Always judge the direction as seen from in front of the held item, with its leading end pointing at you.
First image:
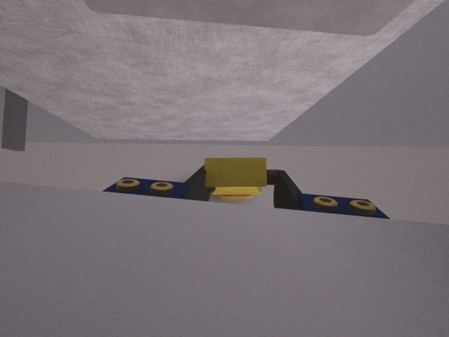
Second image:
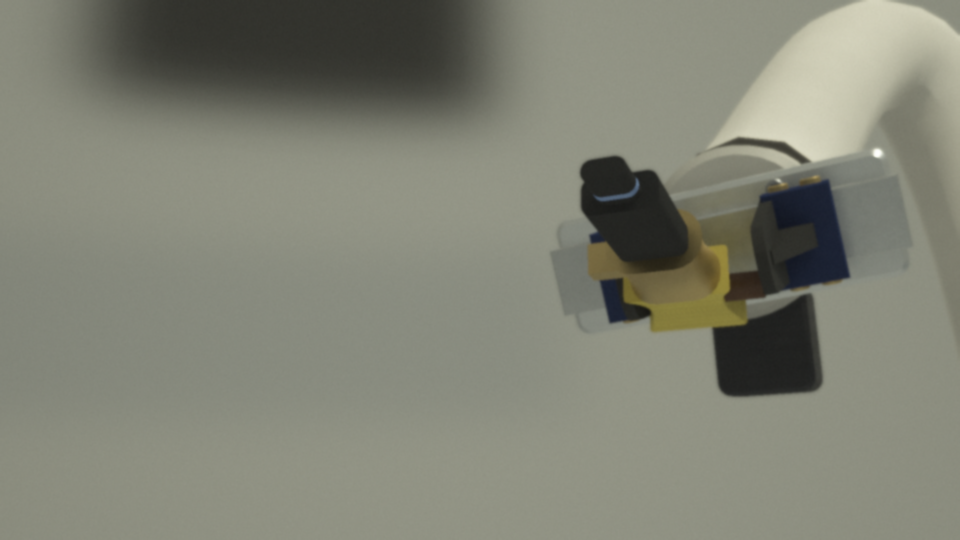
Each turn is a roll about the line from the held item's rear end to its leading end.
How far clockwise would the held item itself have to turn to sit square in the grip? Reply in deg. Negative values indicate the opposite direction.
-6

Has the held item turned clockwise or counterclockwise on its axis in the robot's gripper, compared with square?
clockwise
